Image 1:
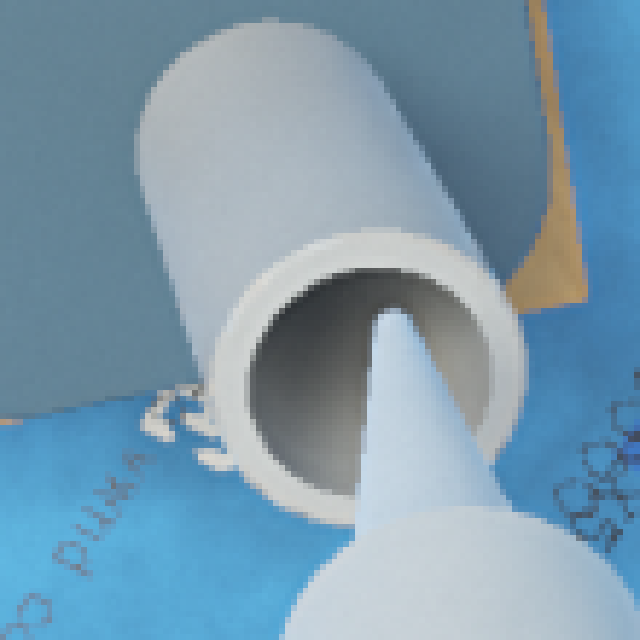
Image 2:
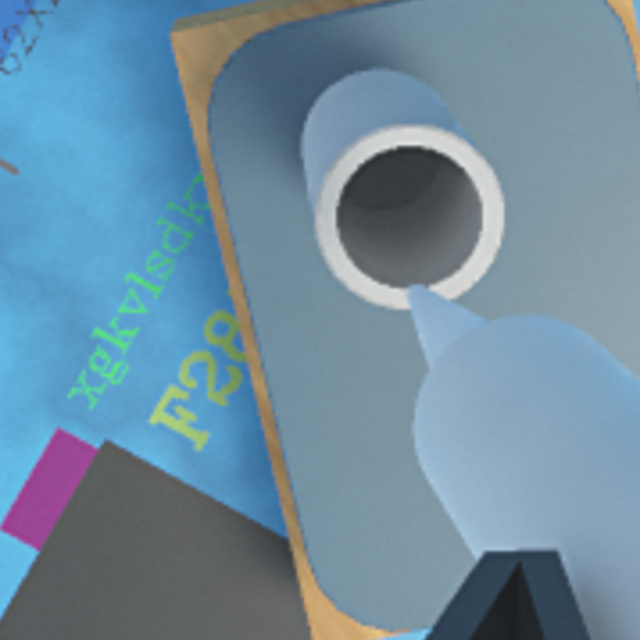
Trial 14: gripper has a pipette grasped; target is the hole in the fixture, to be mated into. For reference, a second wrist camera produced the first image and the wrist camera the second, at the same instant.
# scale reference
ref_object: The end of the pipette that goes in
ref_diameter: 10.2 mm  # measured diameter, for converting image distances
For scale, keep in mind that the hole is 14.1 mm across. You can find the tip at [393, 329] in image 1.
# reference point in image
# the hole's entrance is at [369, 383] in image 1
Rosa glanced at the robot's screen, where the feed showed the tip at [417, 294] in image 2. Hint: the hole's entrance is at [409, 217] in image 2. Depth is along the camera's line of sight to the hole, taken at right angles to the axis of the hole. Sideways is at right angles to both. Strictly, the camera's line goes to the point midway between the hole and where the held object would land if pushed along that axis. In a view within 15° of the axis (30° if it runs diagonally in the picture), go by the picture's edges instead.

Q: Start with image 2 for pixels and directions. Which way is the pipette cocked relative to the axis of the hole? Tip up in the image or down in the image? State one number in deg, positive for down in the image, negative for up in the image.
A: 0

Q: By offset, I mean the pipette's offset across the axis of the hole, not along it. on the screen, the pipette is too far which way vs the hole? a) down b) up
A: a

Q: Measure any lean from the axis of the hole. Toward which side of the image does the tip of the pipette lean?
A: Left
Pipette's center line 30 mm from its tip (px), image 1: [436, 543]
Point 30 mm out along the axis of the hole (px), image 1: [461, 592]
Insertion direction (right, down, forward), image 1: [0.01, -0.38, 0.92]
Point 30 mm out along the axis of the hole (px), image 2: [437, 282]
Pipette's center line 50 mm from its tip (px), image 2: [539, 442]
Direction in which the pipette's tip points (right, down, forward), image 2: [-0.09, -0.13, 0.99]
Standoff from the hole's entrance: 7.5 mm
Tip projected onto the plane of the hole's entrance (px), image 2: [411, 278]
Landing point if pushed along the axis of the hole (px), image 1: [372, 285]
